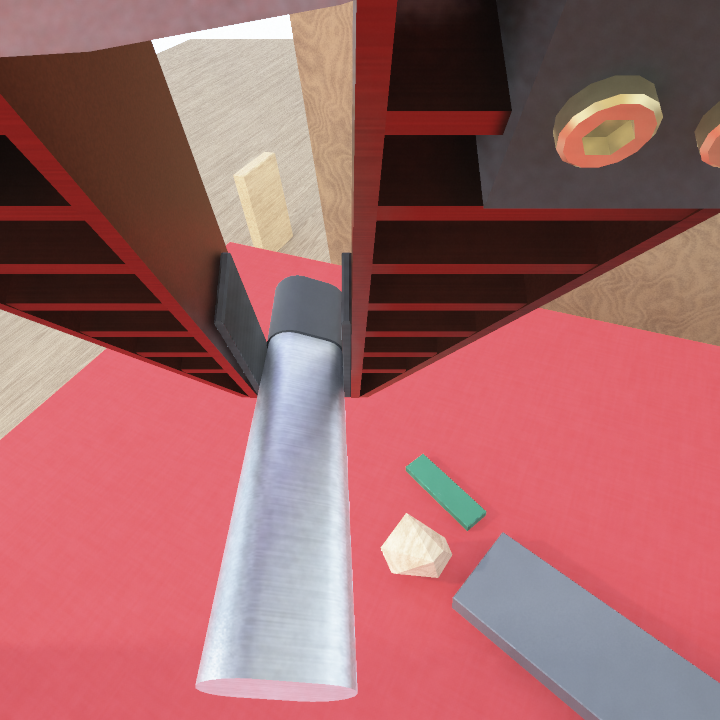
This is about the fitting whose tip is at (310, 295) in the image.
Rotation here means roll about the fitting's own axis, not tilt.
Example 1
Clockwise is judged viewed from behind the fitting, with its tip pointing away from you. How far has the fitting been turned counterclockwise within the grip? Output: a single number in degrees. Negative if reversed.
-20
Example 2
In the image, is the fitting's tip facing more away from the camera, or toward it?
away
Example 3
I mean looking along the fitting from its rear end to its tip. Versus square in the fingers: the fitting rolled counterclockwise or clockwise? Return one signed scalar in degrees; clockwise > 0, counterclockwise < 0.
+20
